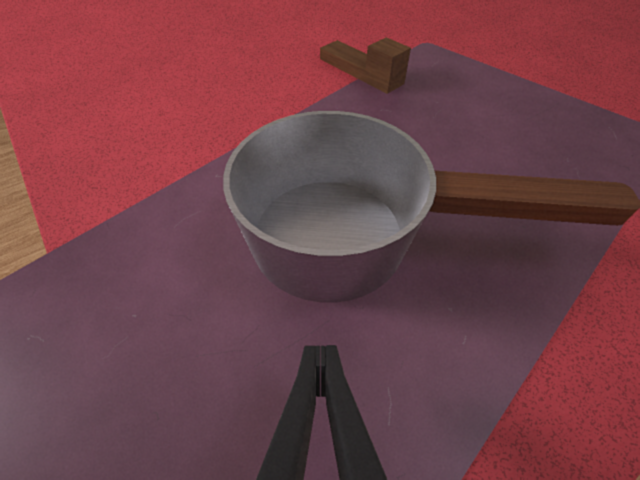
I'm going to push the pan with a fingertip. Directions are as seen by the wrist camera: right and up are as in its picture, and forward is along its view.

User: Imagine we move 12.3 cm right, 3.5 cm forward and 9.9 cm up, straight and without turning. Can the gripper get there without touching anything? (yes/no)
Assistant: yes

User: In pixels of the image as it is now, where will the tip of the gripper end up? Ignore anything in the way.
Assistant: [545, 158]

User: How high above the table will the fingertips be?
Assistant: 7.7 cm

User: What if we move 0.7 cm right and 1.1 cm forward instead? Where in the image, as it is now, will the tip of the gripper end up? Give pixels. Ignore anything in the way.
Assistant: [334, 353]

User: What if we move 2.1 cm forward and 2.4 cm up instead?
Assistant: [320, 300]

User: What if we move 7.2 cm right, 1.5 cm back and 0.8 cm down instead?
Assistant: [495, 392]
